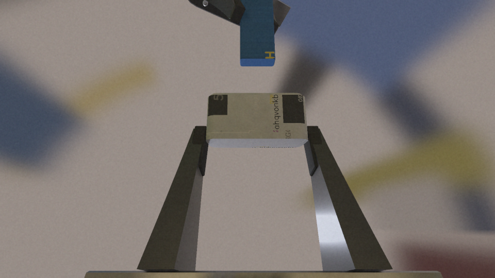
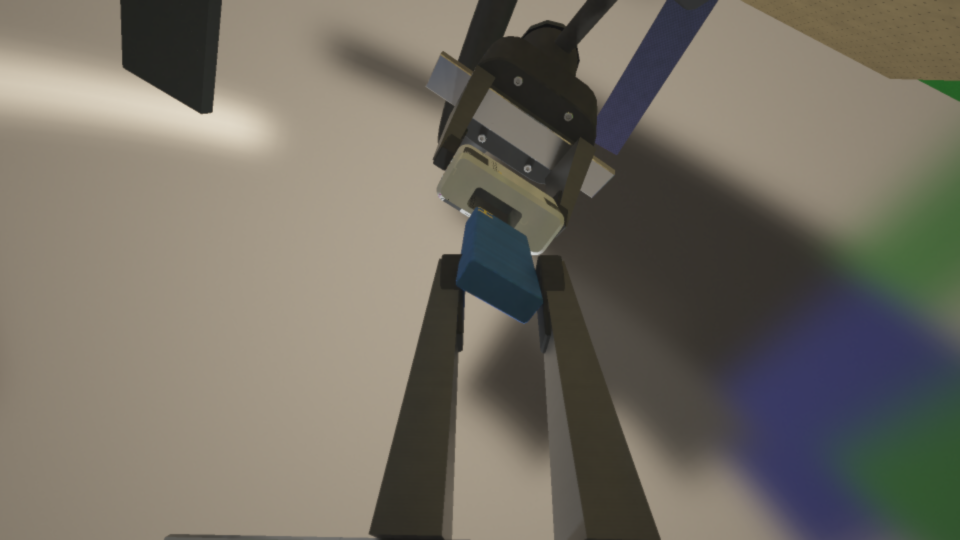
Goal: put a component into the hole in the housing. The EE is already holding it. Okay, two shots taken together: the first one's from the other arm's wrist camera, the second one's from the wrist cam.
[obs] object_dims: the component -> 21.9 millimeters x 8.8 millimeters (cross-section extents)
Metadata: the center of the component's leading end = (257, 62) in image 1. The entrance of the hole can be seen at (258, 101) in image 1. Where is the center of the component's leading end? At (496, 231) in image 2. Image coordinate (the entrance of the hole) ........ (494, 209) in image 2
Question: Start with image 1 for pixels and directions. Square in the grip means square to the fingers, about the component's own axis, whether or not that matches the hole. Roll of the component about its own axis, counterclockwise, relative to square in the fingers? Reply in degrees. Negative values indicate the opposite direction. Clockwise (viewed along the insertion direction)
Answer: -32
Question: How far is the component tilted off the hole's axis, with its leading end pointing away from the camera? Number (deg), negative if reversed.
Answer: 0
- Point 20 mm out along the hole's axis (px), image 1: (258, 71)
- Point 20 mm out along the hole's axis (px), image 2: (495, 224)
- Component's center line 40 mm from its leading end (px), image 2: (499, 280)
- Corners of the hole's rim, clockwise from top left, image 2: (477, 185), (523, 214), (510, 232), (465, 205)
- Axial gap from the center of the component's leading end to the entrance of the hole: 27 mm
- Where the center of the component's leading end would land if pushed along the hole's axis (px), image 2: (495, 210)
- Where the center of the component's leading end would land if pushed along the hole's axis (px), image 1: (258, 101)
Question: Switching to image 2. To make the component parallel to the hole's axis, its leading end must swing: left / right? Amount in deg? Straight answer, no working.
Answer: 0°
